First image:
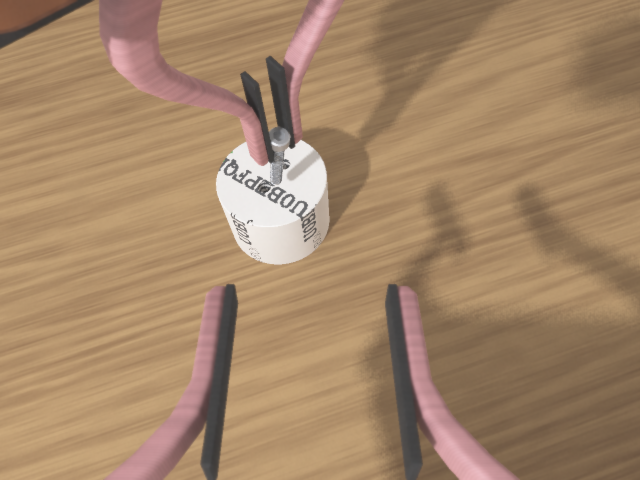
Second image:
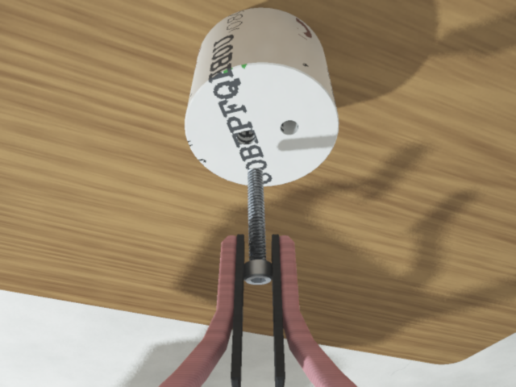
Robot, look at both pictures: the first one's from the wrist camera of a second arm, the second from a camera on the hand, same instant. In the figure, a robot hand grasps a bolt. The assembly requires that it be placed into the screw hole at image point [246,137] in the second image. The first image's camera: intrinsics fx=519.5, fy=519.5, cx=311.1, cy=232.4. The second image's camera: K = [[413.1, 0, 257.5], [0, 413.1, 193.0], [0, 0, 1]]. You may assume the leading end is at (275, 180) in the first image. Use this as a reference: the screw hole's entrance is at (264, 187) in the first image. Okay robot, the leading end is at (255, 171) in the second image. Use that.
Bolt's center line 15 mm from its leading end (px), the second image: (256, 225)
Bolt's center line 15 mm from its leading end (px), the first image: (277, 158)
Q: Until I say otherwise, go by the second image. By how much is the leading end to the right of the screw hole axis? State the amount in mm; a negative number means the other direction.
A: +2.4
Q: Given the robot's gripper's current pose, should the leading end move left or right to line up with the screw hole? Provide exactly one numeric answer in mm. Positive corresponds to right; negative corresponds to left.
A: -2.4
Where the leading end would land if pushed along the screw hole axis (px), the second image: (255, 152)
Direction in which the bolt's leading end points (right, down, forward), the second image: [-0.03, -0.85, 0.52]
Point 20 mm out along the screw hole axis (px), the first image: (255, 150)
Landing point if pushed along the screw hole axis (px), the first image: (278, 192)
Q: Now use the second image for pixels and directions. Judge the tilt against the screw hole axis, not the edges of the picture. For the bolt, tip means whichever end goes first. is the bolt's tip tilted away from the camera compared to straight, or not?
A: no
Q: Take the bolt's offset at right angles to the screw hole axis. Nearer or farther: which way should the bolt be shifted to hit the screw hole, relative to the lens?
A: Nearer
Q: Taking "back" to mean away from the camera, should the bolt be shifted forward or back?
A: forward
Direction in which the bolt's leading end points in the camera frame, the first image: [-0.10, 0.34, 0.94]
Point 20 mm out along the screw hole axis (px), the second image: (244, 195)
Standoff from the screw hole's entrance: 7.3 mm
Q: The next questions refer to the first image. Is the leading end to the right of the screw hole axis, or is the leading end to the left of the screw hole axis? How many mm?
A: 4.2 mm right
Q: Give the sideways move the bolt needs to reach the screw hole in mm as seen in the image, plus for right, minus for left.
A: -4.2 mm
